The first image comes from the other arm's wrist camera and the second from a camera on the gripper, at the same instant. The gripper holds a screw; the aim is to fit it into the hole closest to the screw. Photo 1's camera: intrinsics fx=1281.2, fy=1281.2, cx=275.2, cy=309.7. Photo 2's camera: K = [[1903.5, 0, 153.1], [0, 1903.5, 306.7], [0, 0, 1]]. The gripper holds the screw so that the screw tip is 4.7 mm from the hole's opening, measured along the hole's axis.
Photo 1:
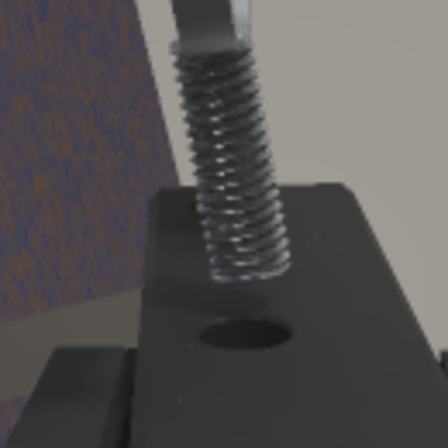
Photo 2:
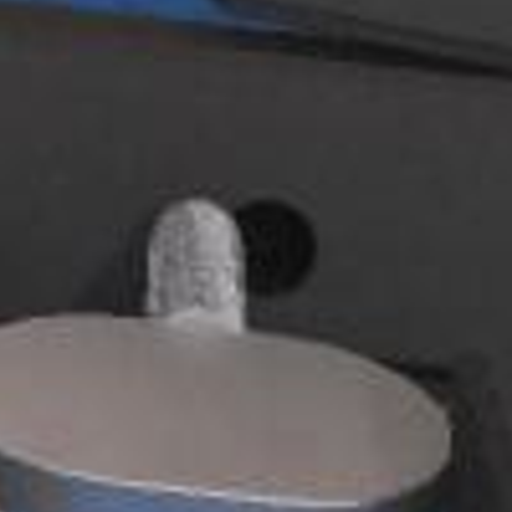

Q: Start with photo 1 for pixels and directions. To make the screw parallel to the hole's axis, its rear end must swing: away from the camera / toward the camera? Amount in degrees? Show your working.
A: If it were straight, the screw would be seen about 72° from end-on
It's seen about 72° from end-on
Its rear end leans 72 - 72 = 0°
=> 0°

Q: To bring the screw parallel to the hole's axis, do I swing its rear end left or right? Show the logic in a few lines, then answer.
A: Tip at [251, 271]
30 mm back along its center line: [207, 23]
If it were straight, that would be at [248, 20]
The difference has a component of 40.4 px left
At about 8.82 px/mm, that's 40.4 / 8.82 = 4.6 mm
Its rear end leans asin(4.6 / 30) = 9° that way, so its tip points right
=> right

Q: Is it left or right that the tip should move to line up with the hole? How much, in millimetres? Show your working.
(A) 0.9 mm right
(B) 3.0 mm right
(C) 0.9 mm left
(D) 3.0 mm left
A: Tip at [251, 271], hole at [244, 331]
Gap along the axis ≈ 4.7 mm
Pushed straight in, it lands at [252, 307]
Its miss has a component of 7.9 px right
Scale that way ≈ 8.36 px/mm
Offset = 7.9 / 8.36 = 0.9 mm
=> C

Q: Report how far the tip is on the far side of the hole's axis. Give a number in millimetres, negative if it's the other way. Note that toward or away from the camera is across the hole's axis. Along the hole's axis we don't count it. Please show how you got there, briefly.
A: Photo 1: tip at [251, 271], hole at [244, 331]
Photo 2: tip at [195, 241], hole at [265, 251]
Let g be the gap along the axis, d the offset away from photo 1's camera, and s the offset to the right in photo 1
s ≈ 0.9 mm
In photo 1 it looks 7.3 mm out along the axis: 0.93 g + 0.36 d = 7.3
In photo 2 it looks -7.0 mm across the axis (right is positive): -0.9 d + 0.43 s = -7.0
Solving: g = 4.7 mm, d = 8.2 mm
=> 8.2
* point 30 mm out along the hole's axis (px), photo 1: [240, 74]
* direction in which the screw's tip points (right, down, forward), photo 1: [0.16, 0.93, 0.34]
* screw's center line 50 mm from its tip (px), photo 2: [196, 468]
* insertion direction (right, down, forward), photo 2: [-0.01, -0.27, 0.96]
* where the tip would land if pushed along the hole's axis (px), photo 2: [194, 231]

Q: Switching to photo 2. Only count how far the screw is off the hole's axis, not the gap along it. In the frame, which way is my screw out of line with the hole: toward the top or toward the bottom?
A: top

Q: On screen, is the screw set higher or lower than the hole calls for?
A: higher
